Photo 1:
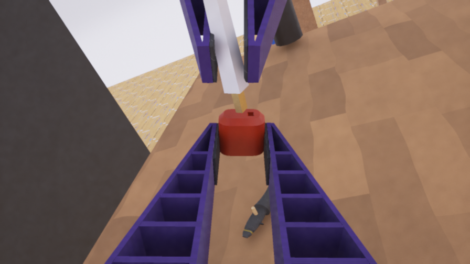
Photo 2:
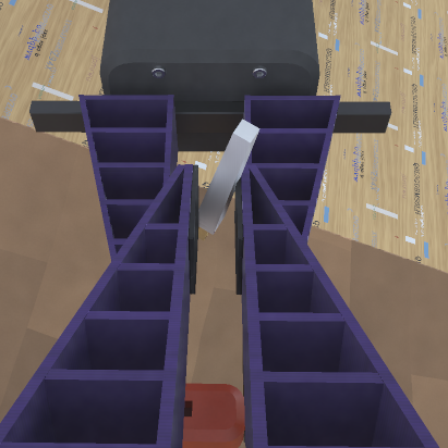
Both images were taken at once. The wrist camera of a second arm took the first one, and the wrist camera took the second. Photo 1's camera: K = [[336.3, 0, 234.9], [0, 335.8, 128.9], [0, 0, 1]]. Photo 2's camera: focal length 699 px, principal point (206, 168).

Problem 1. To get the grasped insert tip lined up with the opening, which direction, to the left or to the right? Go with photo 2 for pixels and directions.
left
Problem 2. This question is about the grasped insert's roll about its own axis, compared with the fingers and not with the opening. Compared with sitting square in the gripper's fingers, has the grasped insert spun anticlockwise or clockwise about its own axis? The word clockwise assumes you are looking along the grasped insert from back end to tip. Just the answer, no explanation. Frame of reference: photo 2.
clockwise
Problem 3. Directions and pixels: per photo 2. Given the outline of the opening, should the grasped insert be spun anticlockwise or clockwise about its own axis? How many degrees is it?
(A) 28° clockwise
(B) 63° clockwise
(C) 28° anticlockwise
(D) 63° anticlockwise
C
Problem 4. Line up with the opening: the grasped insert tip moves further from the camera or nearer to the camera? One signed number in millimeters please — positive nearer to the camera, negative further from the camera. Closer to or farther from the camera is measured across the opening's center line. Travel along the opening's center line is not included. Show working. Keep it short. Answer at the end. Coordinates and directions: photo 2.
Photo 2: tip at (202, 233), opening at (186, 408)
Photo 1: tip at (241, 110), opening at (250, 113)
Let g be the gap along the axis, d the offset away from photo 2's camera, and s the offset to the right in photo 2
s ≈ 8.0 mm
In photo 2 it looks 41.2 mm out along the axis: 0.22 g + 0.97 d - 0.09 s = 41.2
In photo 1 it looks 1.1 mm out along the axis: 0.89 g - 0.46 d - 0.06 s = 1.1
Solving: g = 21.6 mm, d = 38.3 mm
Answer: 38.3
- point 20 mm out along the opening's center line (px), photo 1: (251, 73)
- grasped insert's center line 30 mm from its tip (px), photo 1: (220, 20)
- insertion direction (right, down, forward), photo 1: [0.01, 0.86, 0.50]
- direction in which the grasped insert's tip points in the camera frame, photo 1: [0.22, 0.84, 0.49]
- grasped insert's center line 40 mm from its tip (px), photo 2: (238, 149)
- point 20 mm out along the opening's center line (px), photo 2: (183, 388)
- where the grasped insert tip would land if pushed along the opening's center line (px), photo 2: (204, 267)
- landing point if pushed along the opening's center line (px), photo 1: (242, 162)
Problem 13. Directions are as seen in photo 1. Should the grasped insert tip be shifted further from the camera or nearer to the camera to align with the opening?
further
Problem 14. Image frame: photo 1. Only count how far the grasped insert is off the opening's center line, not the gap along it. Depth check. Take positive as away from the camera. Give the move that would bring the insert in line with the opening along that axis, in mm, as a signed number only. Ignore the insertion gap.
+38.9
